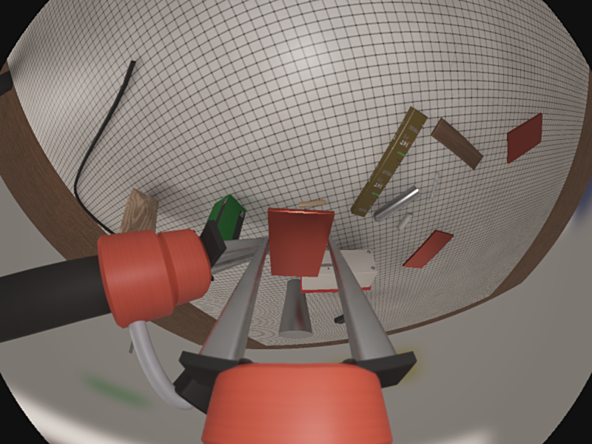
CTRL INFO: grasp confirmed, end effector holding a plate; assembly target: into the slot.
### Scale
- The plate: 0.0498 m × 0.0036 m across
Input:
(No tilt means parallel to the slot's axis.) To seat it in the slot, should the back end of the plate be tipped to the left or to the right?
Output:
left
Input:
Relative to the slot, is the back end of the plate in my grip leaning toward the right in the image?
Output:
Yes
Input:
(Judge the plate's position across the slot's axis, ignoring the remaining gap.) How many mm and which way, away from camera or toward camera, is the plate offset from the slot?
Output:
28 mm toward the camera.
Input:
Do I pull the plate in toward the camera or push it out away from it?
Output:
Push it out away from the camera, 28 mm.
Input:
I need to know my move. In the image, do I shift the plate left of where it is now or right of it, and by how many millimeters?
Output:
Right of it, 37 mm
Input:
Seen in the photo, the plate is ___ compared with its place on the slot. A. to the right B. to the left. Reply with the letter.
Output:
B
